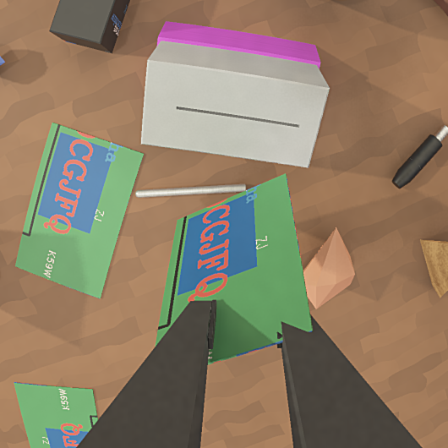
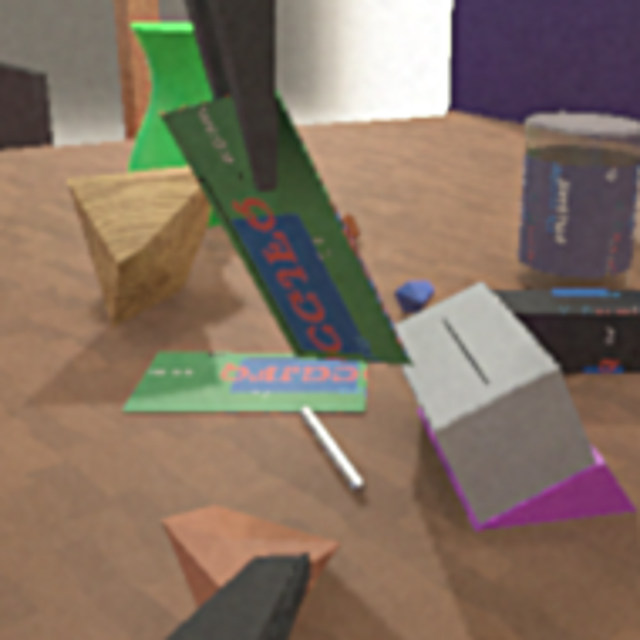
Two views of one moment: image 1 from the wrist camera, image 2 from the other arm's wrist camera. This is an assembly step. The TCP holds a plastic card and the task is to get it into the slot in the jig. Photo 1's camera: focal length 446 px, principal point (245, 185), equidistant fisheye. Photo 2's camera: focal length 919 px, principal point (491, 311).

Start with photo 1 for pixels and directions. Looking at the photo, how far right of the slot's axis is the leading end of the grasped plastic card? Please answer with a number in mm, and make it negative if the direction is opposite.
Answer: -3.1
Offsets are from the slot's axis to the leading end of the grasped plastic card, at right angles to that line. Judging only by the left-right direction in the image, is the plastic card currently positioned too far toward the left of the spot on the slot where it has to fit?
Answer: Yes
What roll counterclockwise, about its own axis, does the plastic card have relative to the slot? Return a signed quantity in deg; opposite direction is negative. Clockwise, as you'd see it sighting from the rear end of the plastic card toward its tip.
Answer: 36
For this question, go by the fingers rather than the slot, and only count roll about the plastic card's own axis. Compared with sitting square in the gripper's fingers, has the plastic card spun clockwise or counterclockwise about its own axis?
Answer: Counterclockwise
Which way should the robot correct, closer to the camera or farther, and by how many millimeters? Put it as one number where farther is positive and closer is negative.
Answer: -32.8 mm
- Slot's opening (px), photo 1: (238, 116)
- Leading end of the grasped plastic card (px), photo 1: (229, 198)
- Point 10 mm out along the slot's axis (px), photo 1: (238, 126)
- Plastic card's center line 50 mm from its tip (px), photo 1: (227, 276)
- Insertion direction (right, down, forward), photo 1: [-0.01, -0.53, 0.85]
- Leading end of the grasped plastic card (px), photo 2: (351, 361)
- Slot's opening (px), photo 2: (463, 348)
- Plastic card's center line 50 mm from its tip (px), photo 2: (275, 218)
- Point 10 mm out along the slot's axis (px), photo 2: (451, 322)
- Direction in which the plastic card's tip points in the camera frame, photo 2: [0.36, 0.83, 0.43]
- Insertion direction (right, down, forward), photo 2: [0.36, 0.83, 0.43]
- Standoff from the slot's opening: 14.1 mm
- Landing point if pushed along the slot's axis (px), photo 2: (370, 398)
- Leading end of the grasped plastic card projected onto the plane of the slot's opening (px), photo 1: (230, 181)
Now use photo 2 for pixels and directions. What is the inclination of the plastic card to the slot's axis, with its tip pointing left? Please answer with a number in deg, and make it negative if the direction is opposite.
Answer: 0
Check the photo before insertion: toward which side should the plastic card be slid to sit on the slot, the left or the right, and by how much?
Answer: The right, 32.9 mm
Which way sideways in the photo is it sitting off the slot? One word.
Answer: left
